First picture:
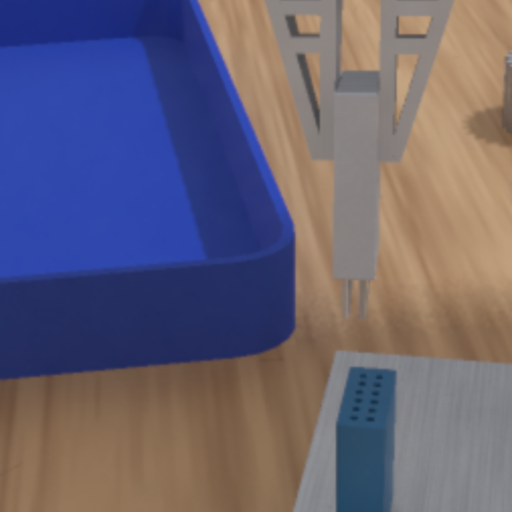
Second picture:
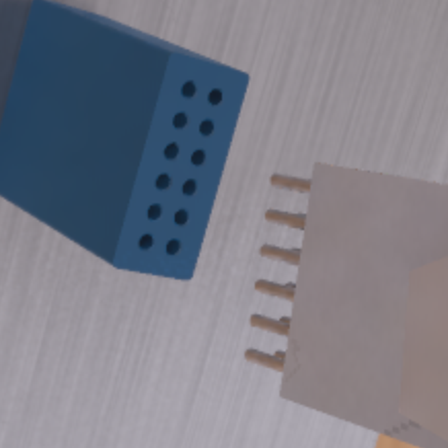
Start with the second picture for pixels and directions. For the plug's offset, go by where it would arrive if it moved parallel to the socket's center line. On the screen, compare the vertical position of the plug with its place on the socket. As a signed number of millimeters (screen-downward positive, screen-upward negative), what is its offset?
+3 mm
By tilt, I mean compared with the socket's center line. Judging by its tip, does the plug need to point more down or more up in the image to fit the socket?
up
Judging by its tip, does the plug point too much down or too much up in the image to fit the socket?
down
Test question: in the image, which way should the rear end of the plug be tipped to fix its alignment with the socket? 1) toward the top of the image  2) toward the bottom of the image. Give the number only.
2
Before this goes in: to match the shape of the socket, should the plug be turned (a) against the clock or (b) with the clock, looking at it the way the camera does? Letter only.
b
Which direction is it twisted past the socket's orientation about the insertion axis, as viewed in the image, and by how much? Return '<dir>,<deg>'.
counterclockwise,4
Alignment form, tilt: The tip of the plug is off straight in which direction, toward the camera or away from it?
The tip is off straight by 3° away from the camera.
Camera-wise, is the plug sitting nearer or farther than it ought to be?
nearer
